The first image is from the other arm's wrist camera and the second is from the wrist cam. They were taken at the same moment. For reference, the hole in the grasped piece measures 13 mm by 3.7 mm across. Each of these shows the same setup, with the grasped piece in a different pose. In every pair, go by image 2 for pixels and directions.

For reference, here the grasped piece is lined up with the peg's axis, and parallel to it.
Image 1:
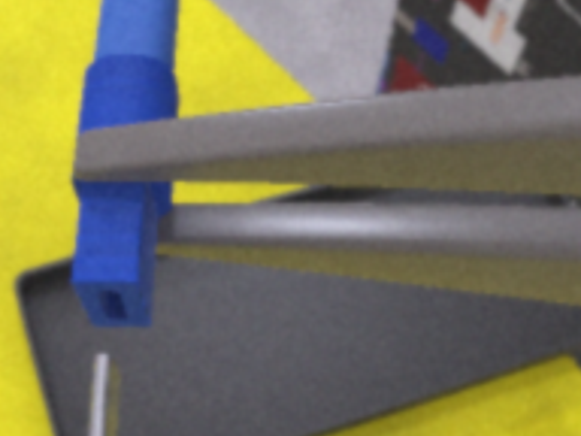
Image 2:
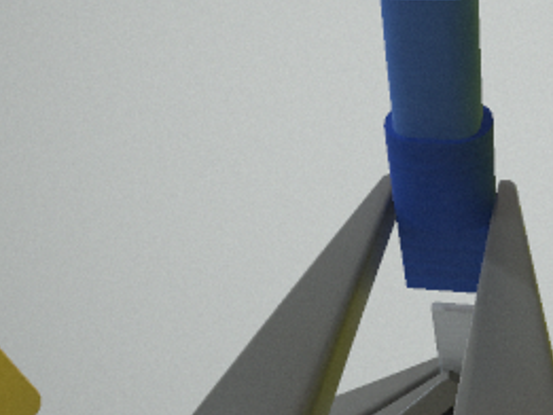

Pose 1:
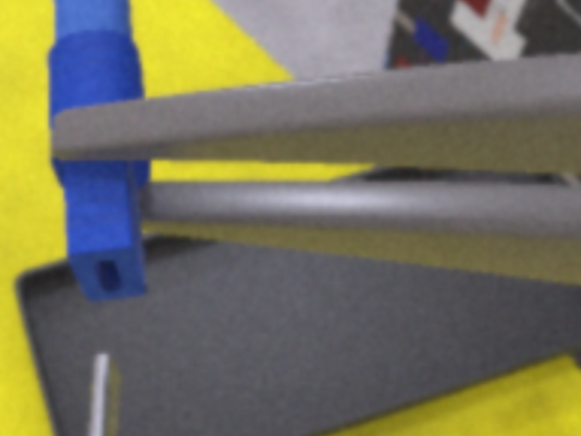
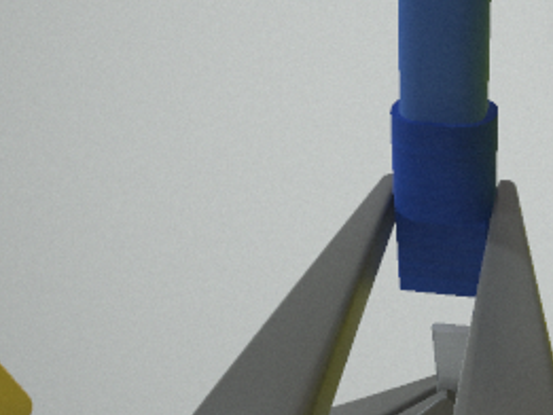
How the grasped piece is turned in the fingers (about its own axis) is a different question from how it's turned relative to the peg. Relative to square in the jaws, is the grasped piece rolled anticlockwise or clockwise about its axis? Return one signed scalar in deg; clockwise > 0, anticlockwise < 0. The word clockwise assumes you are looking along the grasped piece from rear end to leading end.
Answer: 0

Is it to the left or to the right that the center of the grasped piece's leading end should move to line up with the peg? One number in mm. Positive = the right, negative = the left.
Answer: 1.5

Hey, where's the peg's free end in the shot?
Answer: (456, 328)

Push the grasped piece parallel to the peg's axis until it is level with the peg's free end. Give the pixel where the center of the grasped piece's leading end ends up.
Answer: (449, 325)
